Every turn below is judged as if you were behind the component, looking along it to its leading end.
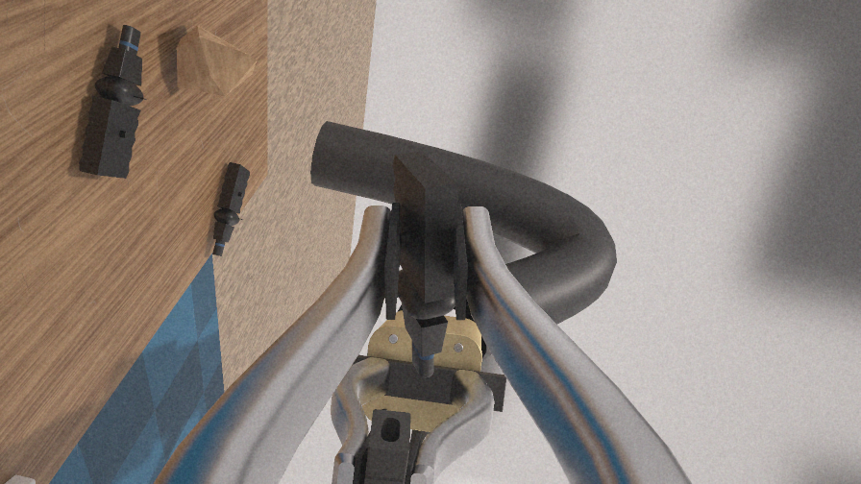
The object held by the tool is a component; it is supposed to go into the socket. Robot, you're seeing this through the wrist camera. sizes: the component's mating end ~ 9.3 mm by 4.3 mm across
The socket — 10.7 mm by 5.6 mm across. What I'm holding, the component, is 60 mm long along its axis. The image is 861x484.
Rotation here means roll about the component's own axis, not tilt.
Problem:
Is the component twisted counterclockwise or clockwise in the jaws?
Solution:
counterclockwise

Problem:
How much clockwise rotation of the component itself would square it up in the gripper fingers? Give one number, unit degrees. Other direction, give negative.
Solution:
21.0
